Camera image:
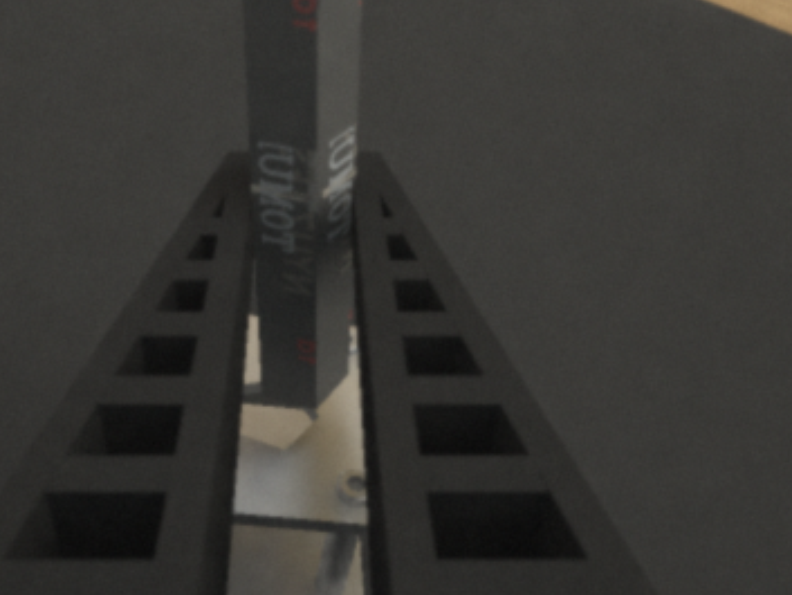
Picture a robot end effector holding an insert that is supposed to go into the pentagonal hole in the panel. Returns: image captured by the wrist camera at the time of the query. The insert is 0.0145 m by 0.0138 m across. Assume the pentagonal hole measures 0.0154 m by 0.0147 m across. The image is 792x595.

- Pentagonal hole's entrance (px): (270, 410)
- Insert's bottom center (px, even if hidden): (301, 376)
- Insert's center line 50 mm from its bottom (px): (298, 100)
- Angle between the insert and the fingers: 90°
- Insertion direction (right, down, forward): [-0.15, 0.87, 0.48]
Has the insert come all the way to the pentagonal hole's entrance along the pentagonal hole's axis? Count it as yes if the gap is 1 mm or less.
No
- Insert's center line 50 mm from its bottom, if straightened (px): (355, 95)
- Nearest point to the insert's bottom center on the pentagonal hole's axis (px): (276, 379)
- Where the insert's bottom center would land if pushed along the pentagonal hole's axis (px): (295, 407)
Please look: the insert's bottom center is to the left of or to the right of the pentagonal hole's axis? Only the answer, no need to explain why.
Right
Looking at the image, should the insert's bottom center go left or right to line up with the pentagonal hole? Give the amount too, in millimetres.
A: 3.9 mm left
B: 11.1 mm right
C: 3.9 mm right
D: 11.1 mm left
A
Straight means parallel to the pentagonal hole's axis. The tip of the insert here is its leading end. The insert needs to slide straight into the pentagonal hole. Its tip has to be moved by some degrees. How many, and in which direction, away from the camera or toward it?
4 degrees, toward the camera.
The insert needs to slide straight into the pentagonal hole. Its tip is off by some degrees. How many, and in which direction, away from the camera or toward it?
4 degrees, away from the camera.
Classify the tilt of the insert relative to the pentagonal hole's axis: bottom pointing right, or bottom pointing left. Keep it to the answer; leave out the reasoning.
Right
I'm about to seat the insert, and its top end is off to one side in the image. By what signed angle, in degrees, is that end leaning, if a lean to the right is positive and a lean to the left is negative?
-8°
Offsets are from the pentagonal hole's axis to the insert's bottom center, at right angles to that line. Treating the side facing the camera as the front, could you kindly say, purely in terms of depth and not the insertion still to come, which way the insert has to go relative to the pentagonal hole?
Toward the front
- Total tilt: 9°
